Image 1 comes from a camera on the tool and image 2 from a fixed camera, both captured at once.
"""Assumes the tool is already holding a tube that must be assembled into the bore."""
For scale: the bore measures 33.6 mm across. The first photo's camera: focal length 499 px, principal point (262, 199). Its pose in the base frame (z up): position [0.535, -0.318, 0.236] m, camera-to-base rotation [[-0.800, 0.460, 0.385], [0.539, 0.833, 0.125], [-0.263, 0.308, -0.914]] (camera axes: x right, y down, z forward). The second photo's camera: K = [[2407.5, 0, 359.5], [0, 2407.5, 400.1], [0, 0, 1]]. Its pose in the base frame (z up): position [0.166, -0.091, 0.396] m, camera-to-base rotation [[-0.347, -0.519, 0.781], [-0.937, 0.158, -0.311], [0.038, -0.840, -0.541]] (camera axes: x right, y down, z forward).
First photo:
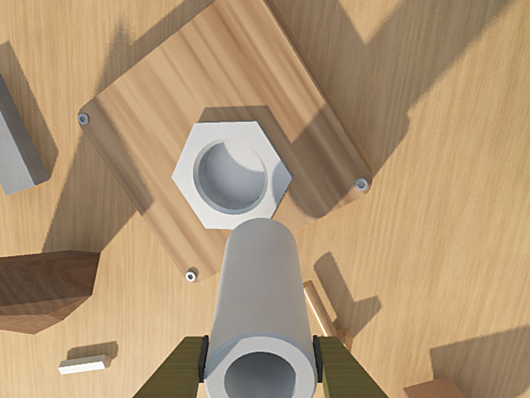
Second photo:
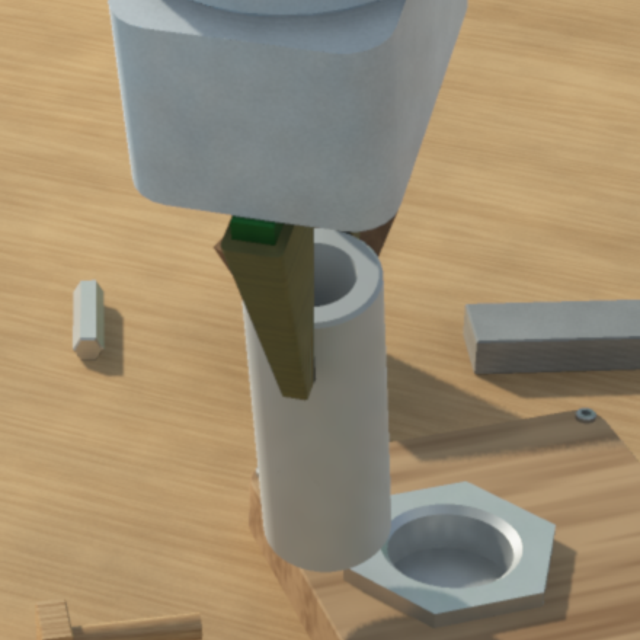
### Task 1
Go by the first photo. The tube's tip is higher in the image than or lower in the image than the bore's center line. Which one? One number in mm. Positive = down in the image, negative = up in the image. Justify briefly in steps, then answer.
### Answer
Tip at (261, 251), bore at (229, 177)
Gap along the axis ≈ 15.1 mm
Pushed straight in, it lands at (269, 238)
Its miss has a component of 57.5 px down in the image
Scale that way ≈ 1.97 px/mm
Offset = 57.5 / 1.97 = 29.2 mm
=> 29.2
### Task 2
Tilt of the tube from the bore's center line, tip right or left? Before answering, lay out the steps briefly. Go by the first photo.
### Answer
Tip at (261, 251)
50 mm back along its center line: (261, 310)
If it were straight, that would be at (224, 306)
The difference has a component of 35.2 px right
At about 2.67 px/mm, that's 35.2 / 2.67 = 13.2 mm
Its tail end leans asin(13.2 / 50) = 15° that way, so its tip points left
=> left
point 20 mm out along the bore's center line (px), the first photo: (214, 189)
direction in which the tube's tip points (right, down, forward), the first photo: [0.00, -0.32, 0.95]
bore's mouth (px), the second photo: (451, 545)
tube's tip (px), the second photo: (327, 521)
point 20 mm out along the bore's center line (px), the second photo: (455, 482)
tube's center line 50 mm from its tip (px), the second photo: (319, 389)
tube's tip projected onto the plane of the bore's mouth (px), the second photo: (325, 569)
